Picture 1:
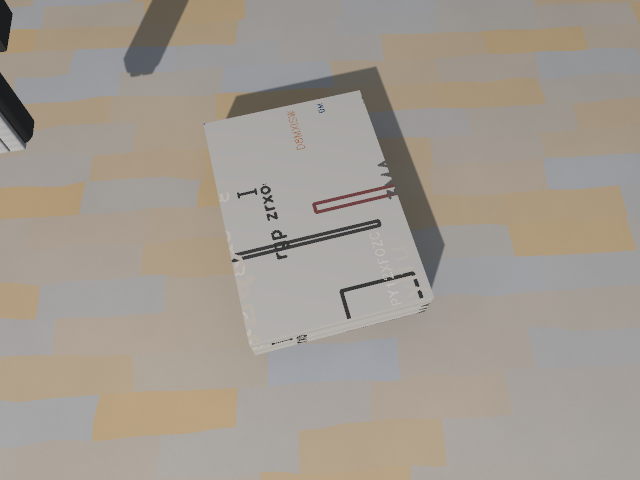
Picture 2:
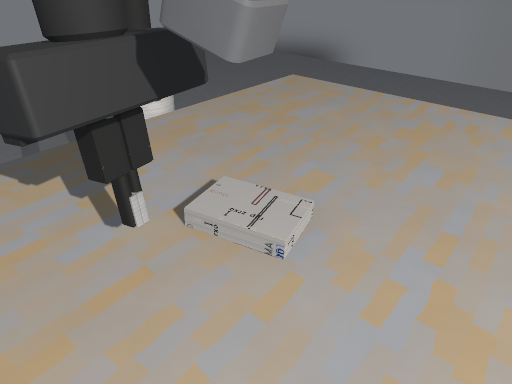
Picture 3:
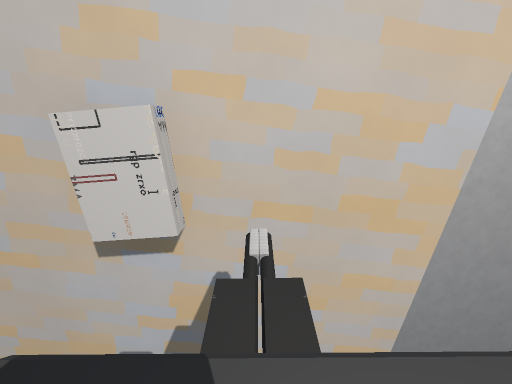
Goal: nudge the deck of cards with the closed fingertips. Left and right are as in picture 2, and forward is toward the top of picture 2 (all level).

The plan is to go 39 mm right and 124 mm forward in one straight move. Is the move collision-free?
Yes
